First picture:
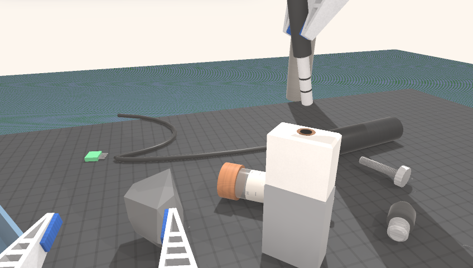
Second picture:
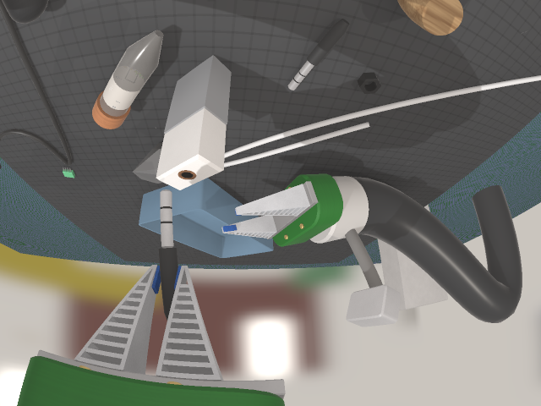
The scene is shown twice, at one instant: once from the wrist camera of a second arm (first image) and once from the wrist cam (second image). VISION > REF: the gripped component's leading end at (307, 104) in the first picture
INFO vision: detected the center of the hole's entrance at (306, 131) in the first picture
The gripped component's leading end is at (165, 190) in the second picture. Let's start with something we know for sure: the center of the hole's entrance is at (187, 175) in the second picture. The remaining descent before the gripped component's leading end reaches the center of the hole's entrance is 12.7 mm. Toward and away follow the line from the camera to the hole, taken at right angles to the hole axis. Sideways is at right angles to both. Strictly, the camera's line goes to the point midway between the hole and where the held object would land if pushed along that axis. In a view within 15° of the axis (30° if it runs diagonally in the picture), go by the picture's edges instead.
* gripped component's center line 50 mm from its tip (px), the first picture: (298, 15)
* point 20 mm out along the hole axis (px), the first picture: (309, 97)
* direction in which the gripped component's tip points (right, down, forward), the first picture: [0.21, 0.82, 0.53]
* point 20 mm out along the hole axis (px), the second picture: (183, 207)
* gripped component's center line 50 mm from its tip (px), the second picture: (170, 287)
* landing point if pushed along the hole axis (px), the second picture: (169, 170)
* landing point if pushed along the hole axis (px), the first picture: (305, 124)

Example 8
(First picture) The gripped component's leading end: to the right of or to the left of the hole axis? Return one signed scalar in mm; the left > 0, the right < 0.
+1

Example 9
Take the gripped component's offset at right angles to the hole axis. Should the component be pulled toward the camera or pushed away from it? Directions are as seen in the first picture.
pulled

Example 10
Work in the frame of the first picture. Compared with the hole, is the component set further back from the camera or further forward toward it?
Further back

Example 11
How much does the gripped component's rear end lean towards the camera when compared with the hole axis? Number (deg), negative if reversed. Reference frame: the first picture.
+11

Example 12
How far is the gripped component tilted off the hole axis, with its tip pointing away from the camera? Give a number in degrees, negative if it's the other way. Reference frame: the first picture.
+11

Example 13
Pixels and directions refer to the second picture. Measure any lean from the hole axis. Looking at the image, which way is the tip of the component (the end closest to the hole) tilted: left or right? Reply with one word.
left

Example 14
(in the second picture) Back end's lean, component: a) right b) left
a
